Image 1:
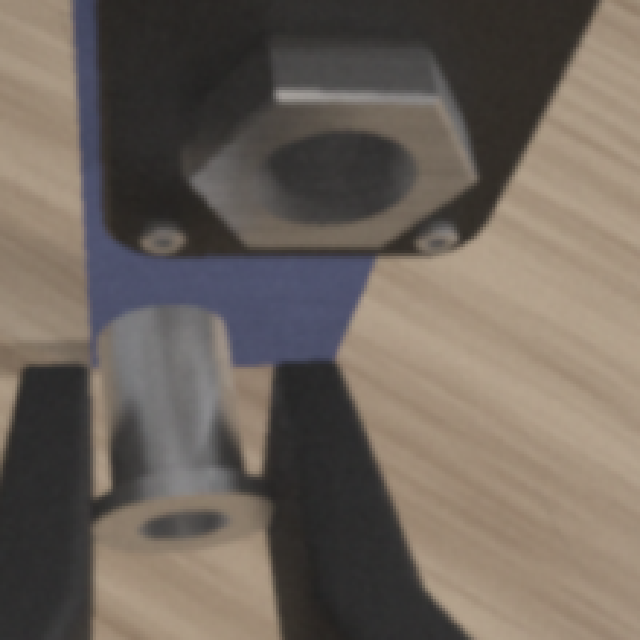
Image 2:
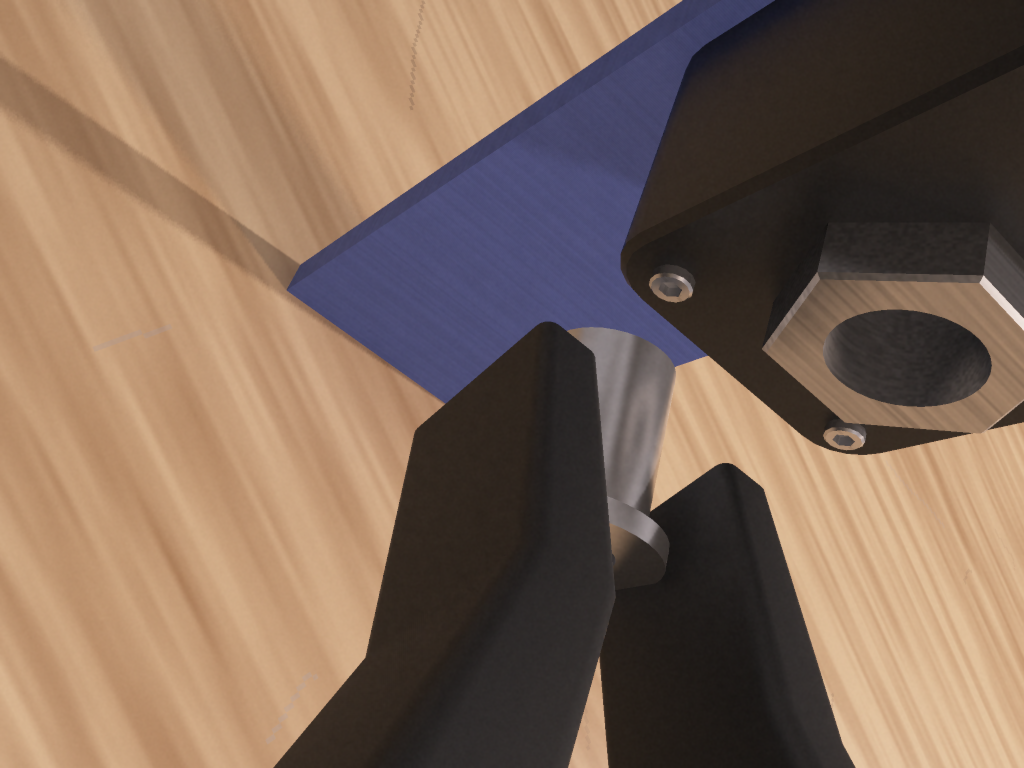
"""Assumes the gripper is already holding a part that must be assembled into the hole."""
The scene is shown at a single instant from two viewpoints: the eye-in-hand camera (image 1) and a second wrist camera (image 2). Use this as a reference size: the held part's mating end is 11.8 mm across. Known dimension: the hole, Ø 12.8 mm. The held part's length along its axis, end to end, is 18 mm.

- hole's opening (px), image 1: [335, 181]
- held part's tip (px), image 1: [161, 337]
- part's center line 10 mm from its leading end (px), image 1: [173, 438]
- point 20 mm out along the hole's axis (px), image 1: [366, 426]
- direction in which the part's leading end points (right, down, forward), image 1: [-0.08, -0.89, 0.46]
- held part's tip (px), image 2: [609, 366]
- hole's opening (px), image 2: [904, 360]
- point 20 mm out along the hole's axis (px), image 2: [867, 584]
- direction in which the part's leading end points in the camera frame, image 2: [0.24, -0.84, 0.49]
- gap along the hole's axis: 0.003 m
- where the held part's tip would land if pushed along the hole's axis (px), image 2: [618, 341]
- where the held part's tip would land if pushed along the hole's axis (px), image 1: [160, 310]
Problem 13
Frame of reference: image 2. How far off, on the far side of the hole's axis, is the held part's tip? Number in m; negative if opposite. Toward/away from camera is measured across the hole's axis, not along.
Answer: 0.007
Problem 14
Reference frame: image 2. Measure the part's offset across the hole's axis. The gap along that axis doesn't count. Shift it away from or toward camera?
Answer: Toward
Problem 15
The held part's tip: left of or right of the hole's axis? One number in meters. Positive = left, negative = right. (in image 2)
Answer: 0.023
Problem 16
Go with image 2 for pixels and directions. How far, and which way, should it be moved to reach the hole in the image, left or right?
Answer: 23 mm right
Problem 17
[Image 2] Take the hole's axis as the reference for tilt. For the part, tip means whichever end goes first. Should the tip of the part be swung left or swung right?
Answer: It should be swung right.
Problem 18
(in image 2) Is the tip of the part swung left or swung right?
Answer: It's swung left.
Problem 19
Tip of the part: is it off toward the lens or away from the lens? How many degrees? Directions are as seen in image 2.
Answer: Toward the lens, 2°
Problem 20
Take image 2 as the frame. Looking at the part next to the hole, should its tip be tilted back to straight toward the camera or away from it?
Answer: Its tip should be tilted back away from the camera.
